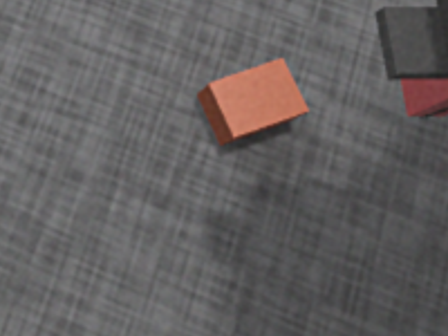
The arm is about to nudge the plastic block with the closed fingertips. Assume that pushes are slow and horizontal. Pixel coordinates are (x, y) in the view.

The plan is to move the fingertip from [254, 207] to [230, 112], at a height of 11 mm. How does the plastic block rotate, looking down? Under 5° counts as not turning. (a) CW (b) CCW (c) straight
a
